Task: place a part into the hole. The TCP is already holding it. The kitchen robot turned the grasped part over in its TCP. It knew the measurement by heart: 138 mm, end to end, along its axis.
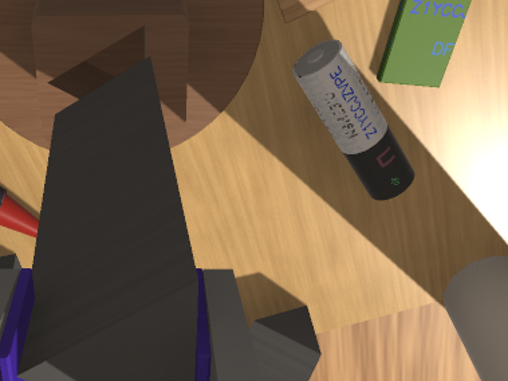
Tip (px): (118, 112)
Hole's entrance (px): (112, 82)
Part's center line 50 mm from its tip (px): (122, 172)
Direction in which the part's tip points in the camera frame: [-0.06, -0.54, 0.84]
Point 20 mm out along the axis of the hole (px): (112, 108)
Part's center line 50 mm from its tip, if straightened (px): (118, 194)
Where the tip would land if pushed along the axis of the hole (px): (118, 92)

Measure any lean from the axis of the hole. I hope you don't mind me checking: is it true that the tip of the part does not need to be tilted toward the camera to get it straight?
No

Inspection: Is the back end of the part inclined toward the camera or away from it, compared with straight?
The back end is inclined 7.7° toward the camera.

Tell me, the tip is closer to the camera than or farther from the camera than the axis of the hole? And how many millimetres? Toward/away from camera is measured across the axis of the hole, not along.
Farther, 4 mm

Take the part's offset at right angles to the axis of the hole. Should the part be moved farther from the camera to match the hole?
No

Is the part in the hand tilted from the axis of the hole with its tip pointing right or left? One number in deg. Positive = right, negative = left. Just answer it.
-1.2

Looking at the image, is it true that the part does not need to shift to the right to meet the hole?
Yes

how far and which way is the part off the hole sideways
2 mm right
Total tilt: 7.8 degrees
